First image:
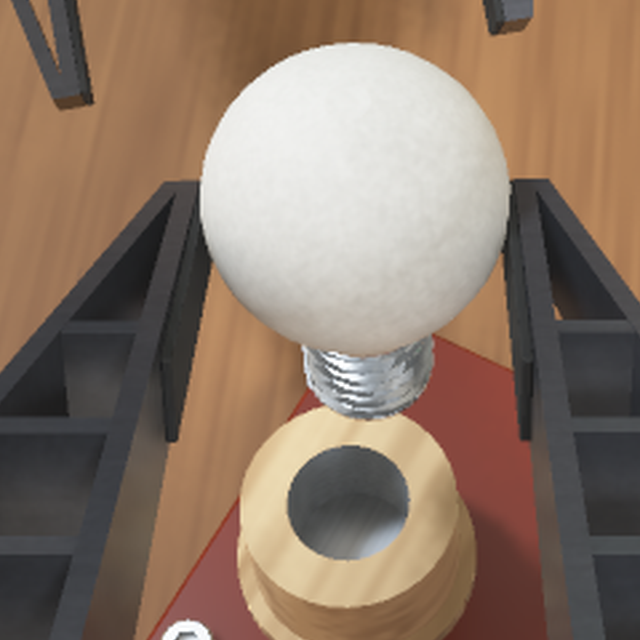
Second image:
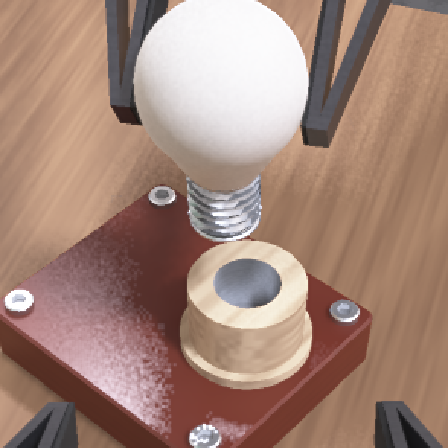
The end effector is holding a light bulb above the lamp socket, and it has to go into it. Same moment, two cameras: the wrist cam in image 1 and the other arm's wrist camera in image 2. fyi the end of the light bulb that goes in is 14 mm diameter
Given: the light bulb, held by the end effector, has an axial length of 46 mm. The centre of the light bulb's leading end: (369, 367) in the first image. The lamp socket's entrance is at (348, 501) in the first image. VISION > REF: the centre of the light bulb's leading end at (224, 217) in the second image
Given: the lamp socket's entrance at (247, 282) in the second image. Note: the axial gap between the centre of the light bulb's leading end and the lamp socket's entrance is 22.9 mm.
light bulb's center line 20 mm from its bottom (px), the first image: (360, 264)
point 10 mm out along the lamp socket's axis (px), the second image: (248, 248)
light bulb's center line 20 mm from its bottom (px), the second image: (222, 138)
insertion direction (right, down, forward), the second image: [-0.01, 0.61, 0.79]
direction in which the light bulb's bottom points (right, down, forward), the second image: [0.01, 0.57, 0.82]
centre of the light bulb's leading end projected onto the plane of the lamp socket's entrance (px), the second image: (224, 298)
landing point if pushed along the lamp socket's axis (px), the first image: (380, 457)

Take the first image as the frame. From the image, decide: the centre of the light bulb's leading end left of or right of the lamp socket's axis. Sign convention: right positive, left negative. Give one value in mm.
4.5

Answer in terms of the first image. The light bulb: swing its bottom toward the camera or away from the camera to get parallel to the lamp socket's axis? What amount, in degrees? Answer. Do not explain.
3° away

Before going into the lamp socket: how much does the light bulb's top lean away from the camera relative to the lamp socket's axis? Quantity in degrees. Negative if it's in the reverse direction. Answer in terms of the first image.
3

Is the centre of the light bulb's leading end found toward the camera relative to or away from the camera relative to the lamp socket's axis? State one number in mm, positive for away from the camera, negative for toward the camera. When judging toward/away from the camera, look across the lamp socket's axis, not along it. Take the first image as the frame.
5.0

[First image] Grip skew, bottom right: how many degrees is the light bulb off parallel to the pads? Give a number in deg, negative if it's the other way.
1
